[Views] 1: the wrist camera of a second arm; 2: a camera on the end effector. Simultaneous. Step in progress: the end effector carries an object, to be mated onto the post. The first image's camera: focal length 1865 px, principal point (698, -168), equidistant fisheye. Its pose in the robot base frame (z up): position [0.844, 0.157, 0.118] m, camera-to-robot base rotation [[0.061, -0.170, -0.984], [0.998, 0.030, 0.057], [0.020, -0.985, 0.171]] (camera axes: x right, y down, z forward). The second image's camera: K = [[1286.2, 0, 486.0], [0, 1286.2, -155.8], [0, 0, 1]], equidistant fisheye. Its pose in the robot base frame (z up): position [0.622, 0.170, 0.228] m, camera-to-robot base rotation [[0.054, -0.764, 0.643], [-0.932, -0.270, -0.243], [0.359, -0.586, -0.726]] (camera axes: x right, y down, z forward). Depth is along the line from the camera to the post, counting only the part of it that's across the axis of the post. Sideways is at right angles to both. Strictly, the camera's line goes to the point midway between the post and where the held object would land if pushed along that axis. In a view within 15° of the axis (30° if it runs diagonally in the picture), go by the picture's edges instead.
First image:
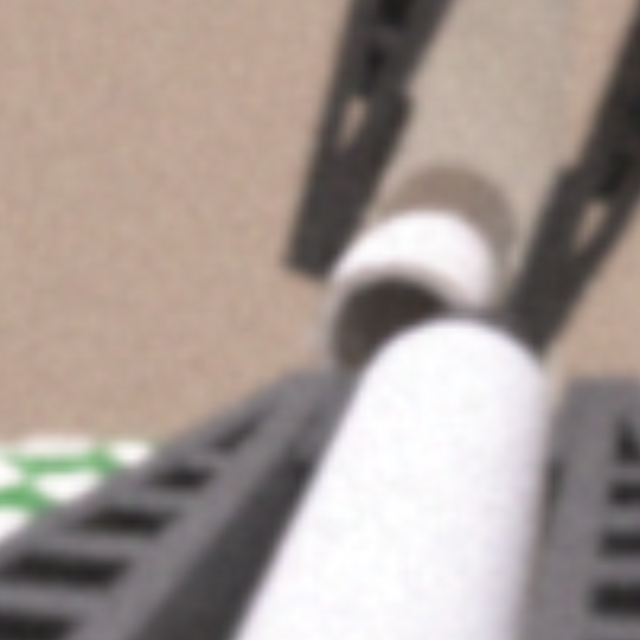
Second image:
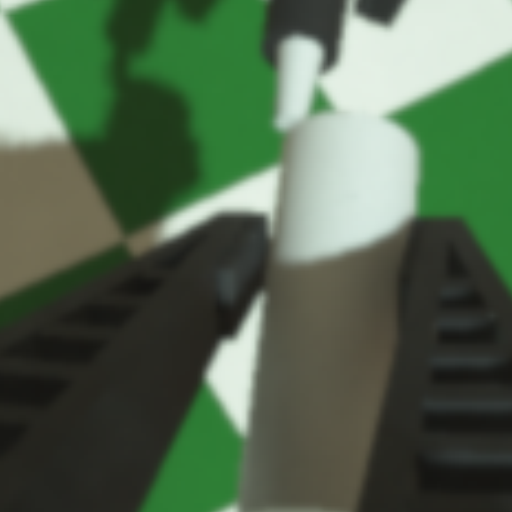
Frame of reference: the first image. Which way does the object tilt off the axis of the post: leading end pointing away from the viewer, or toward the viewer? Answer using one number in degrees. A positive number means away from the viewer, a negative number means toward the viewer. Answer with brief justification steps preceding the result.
Leading end at (397, 343)
30 mm back along its center line: (433, 263)
If it were straight, that would be at (433, 263)
The difference has a component of 0.0 px toward the viewer
At about 9.53 px/mm, that's 0.0 / 9.53 = 0.0 mm
Its tail end leans asin(0.0 / 30) = 0° that way
=> 0
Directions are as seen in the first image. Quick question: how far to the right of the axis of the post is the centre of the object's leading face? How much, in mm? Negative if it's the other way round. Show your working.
Leading end at (397, 343), post at (485, 325)
Gap along the axis ≈ 0.1 mm
Pushed straight on, it lands at (396, 343)
Its miss has a component of 76.4 px to the left
Scale that way ≈ 11.85 px/mm
Offset = 76.4 / 11.85 = 6.4 mm
=> -6.4
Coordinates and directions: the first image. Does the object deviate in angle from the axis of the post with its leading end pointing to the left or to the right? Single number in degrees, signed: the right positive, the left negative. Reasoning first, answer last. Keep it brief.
Leading end at (397, 343)
30 mm back along its center line: (433, 263)
If it were straight, that would be at (433, 263)
The difference has a component of 0.0 px to the right
At about 9.96 px/mm, that's 0.0 / 9.96 = 0.0 mm
Its tail end leans asin(0.0 / 30) = 0° that way
=> 0
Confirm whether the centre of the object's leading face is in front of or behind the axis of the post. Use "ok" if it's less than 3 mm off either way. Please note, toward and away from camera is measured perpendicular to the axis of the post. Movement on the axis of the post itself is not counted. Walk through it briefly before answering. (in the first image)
The first image: leading end at (397, 343), post at (485, 325)
The second image: leading end at (350, 150), post at (290, 123)
Let g be the gap along the axis, d the offset away from the first image's camera, and s the offset to the right in the first image
s ≈ -6.4 mm
In the first image it looks -3.7 mm out along the axis: 0.27 g - 0.96 d - 0.07 s = -3.7
In the second image it looks 2.0 mm out along the axis: 0.8 g + 0.59 d + 0.1 s = 2.0
Solving: g = 0.1 mm, d = 4.3 mm
=> behind
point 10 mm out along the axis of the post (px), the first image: (493, 296)
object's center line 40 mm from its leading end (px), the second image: (319, 484)
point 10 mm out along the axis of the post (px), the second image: (279, 198)
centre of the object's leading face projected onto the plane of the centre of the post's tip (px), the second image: (350, 149)
